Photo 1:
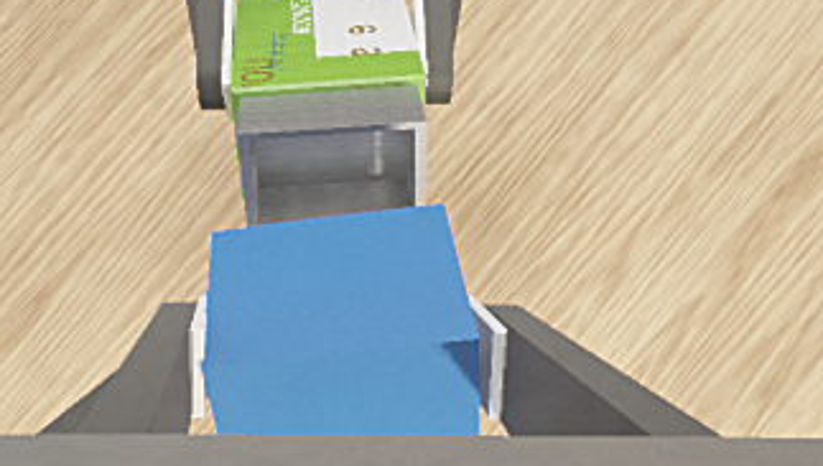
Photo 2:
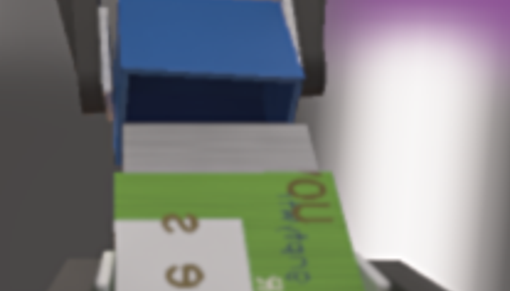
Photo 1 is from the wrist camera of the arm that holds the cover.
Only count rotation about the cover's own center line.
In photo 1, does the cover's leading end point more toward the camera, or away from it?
away

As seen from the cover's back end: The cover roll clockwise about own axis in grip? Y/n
no

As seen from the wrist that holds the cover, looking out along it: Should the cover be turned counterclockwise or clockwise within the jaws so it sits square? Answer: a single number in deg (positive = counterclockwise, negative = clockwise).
-9
